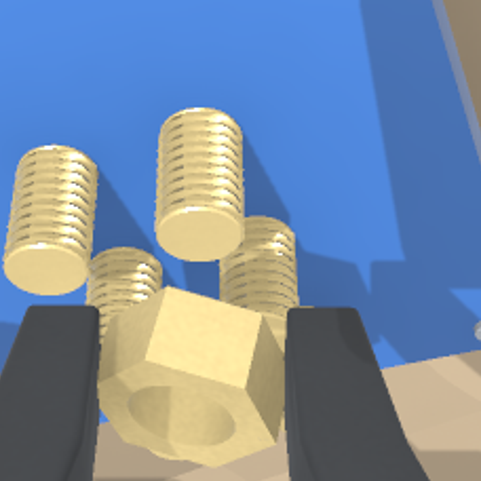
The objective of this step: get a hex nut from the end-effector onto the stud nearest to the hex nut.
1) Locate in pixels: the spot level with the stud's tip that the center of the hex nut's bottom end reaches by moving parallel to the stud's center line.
(202, 216)

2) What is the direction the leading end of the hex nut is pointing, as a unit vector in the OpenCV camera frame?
[0.21, -0.72, 0.66]

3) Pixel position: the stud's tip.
(199, 236)

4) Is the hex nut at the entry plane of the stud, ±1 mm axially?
No

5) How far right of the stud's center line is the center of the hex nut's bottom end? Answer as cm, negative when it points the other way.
0.0

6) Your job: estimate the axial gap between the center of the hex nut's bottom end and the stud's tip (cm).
1.6 cm

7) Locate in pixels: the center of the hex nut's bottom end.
(201, 341)

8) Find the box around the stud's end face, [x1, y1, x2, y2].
[155, 208, 243, 263]

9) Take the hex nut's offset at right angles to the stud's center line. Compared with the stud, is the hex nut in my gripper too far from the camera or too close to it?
It's too close to the camera.
